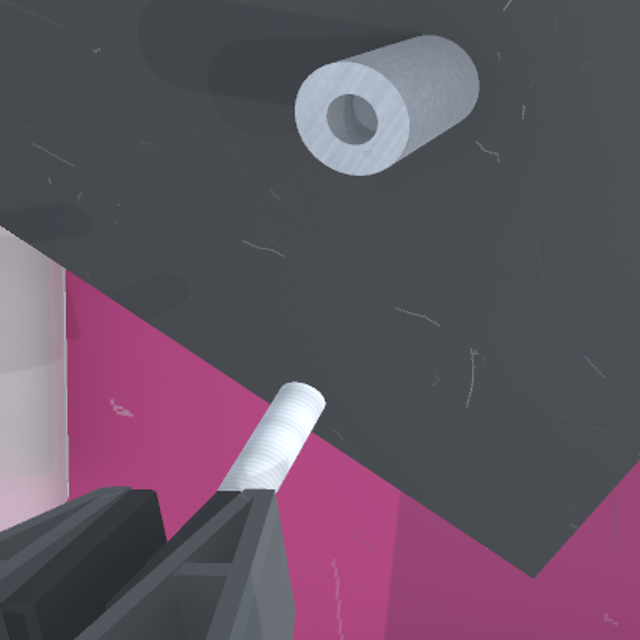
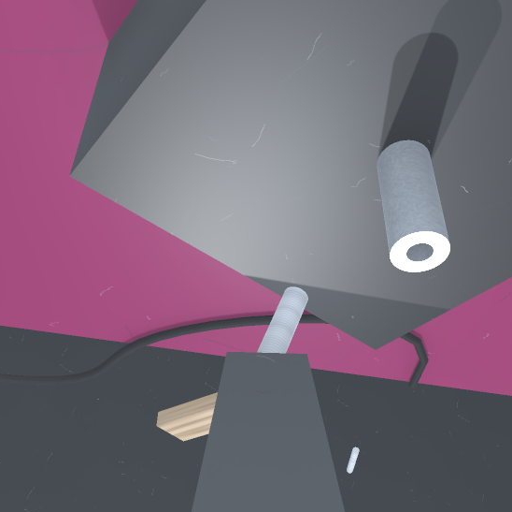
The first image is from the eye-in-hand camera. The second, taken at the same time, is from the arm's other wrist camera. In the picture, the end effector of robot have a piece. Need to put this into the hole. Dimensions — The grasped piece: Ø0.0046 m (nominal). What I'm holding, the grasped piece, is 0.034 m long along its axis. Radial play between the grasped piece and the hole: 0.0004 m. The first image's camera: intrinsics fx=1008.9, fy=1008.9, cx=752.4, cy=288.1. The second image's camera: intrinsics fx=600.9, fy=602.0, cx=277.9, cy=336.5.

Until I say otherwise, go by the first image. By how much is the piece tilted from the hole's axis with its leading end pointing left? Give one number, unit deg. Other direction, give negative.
-3

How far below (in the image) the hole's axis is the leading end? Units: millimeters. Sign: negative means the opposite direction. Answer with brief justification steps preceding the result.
Leading end at (302, 398), hole at (352, 119)
Gap along the axis ≈ 14.7 mm
Pushed straight in, it lands at (356, 343)
Its miss has a component of 225.2 px down in the image
Scale that way ≈ 8.64 px/mm
Offset = 225.2 / 8.64 = 26.1 mm
So: +26.1

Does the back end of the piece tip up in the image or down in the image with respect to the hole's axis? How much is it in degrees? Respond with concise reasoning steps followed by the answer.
Leading end at (302, 398)
10 mm back along its center line: (258, 472)
If it were straight, that would be at (256, 445)
The difference has a component of 30.9 px down in the image
At about 9.56 px/mm, that's 30.9 / 9.56 = 3.2 mm
Its back end leans asin(3.2 / 10) = 19° that way, so its leading end points up in the image
So: Down, 19 deg
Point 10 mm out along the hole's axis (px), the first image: (313, 137)
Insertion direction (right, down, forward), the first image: [0.01, -0.34, 0.94]
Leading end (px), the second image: (296, 295)
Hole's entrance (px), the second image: (419, 252)
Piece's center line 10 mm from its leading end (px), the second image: (279, 335)
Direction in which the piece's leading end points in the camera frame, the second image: [0.32, -0.73, 0.60]
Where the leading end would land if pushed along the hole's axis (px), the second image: (294, 238)
